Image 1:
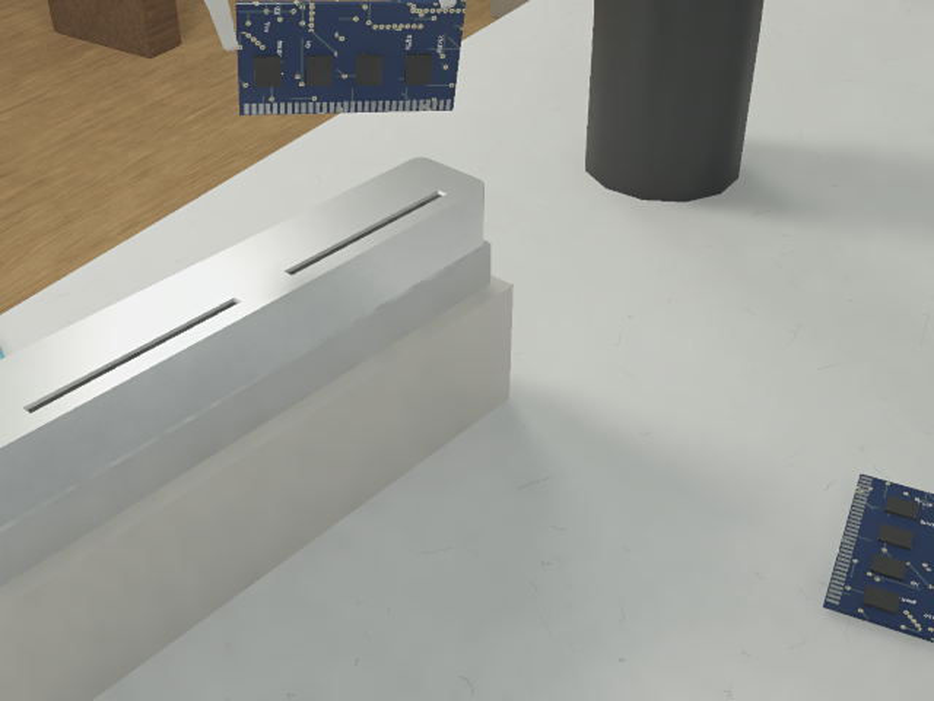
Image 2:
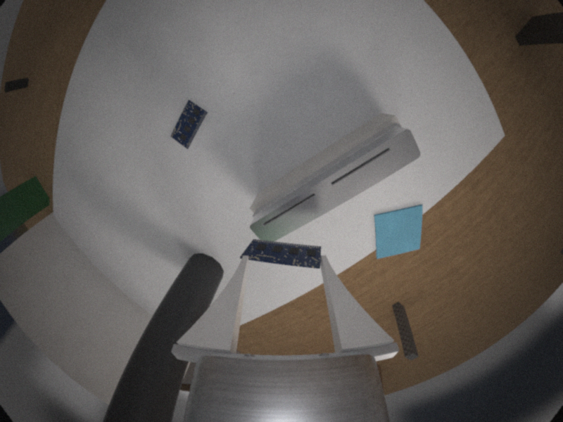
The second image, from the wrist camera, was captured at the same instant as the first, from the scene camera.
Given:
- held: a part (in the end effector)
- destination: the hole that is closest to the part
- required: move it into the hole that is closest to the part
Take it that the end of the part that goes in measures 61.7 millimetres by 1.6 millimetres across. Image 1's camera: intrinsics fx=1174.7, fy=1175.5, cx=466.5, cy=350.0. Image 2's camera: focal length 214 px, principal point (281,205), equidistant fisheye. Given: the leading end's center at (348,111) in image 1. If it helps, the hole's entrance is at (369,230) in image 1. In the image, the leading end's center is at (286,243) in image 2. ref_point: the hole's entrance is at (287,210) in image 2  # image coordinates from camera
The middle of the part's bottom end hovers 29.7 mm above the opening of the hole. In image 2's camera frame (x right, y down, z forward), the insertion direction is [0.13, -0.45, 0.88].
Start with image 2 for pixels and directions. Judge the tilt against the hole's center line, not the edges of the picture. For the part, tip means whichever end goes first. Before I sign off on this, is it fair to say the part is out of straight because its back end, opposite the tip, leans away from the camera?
No
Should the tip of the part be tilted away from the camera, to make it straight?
No
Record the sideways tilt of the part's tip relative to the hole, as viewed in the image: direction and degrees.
Right, 5.3°
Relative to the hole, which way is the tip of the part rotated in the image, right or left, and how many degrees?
Right, 5.3 degrees
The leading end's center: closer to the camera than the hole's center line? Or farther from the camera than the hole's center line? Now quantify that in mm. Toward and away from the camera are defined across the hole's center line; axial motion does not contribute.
17 mm farther
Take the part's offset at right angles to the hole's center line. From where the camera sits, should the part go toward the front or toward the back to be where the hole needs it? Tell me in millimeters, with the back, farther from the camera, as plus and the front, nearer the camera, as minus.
-17 mm
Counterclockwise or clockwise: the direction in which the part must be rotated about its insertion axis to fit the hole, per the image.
counterclockwise
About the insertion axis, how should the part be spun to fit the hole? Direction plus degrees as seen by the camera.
CCW 36.9°
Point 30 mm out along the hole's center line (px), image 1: (364,136)
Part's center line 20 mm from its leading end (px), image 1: (350,51)
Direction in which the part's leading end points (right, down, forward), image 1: [-0.11, 0.69, 0.71]
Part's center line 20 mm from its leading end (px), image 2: (282,254)
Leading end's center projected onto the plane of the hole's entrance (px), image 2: (289,225)
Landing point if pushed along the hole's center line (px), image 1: (353,203)
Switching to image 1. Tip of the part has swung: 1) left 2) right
1
